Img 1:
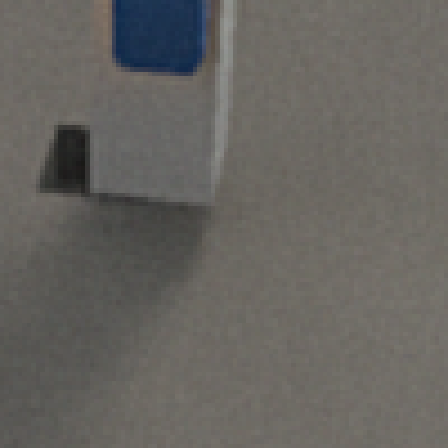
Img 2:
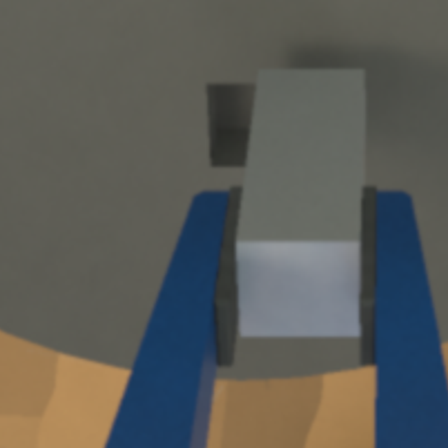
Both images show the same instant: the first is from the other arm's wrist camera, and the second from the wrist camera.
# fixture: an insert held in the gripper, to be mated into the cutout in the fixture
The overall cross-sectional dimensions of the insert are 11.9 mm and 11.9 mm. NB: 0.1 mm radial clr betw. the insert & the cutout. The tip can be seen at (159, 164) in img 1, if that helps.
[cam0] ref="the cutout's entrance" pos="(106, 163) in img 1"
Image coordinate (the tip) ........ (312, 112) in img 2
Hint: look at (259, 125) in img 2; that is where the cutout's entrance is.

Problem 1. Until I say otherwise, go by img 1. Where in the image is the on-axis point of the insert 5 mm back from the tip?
(161, 121)
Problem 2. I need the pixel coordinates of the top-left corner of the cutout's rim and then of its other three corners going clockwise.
(57, 123), (176, 137), (157, 204), (35, 191)
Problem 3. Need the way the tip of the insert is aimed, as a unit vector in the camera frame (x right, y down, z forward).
[-0.03, 0.79, 0.61]
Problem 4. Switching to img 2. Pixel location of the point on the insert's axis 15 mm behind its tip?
(305, 207)
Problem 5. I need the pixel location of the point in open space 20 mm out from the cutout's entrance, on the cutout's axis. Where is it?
(243, 252)
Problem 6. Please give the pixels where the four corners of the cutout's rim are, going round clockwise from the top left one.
(206, 83), (309, 83), (311, 167), (210, 167)
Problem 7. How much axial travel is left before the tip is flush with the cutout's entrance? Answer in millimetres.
5.2 mm
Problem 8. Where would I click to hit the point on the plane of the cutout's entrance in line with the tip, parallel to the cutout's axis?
(314, 82)
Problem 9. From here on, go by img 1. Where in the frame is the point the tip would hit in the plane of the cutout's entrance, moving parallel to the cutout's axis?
(157, 208)
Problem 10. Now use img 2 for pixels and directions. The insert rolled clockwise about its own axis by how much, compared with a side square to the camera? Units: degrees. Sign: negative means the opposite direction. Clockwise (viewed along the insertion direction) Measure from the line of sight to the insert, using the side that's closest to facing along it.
-4
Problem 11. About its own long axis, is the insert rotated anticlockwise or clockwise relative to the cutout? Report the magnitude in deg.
0°
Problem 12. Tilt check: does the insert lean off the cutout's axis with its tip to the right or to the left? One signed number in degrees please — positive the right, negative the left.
0
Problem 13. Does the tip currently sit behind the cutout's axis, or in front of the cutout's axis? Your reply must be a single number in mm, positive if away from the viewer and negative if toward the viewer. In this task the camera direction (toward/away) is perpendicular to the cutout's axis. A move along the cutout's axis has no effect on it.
-6.9
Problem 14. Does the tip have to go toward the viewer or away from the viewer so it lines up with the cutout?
Away
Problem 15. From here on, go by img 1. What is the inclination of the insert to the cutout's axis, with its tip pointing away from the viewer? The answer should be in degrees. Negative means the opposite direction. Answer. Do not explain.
0
